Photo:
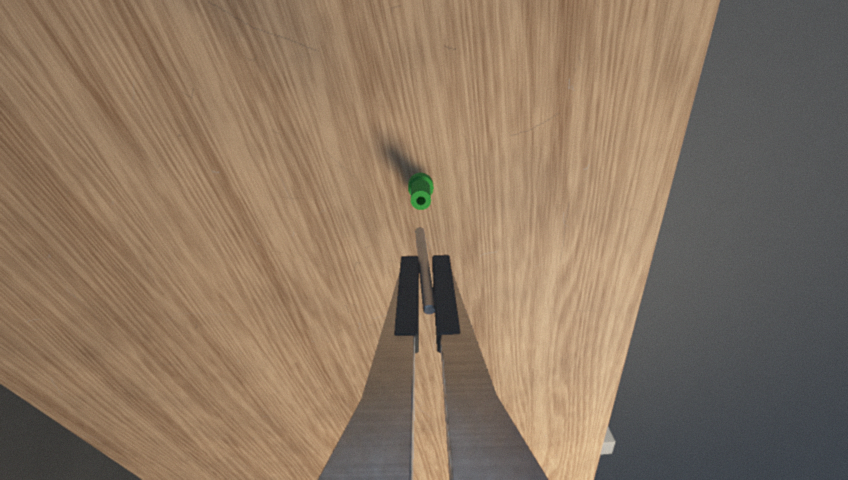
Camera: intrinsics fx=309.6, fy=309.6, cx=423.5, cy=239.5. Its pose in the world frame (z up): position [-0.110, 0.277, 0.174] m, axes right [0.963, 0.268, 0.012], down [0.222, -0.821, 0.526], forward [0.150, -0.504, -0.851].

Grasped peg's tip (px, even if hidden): (419, 230)
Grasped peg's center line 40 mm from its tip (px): (426, 289)
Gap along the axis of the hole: 32 mm
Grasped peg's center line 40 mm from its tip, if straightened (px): (419, 290)
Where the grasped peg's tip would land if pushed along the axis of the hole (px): (419, 200)
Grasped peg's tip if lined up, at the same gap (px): (421, 230)

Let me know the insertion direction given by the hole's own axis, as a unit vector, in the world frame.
[0.00, 0.00, -1.00]

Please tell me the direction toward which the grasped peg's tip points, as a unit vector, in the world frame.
[-0.06, -0.02, -1.00]

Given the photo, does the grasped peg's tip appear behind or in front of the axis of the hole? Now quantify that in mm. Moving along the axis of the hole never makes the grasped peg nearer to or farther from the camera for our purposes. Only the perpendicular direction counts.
0 mm

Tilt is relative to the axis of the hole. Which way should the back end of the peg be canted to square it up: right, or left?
It should be canted left.

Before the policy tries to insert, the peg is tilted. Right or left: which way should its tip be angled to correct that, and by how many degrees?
Right, 4 degrees

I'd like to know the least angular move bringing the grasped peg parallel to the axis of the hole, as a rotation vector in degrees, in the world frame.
[1, -3, 0]
